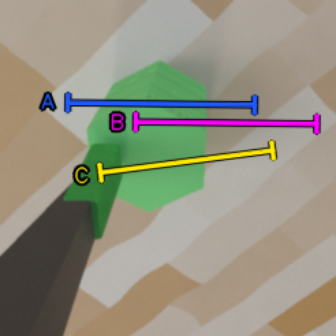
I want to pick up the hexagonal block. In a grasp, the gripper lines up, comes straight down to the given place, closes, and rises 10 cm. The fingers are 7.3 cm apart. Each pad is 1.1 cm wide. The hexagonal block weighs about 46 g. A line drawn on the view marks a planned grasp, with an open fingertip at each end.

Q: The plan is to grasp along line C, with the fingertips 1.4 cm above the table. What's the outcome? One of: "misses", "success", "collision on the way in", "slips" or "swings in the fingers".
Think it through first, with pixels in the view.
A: Open fingertips: (100, 172) and (272, 150)
Way in: clear.
The fingers overlap it by 2.4 cm from their tips.
They meet a corner or a slope.
That's too steep for friction to hold.
Answer: slips
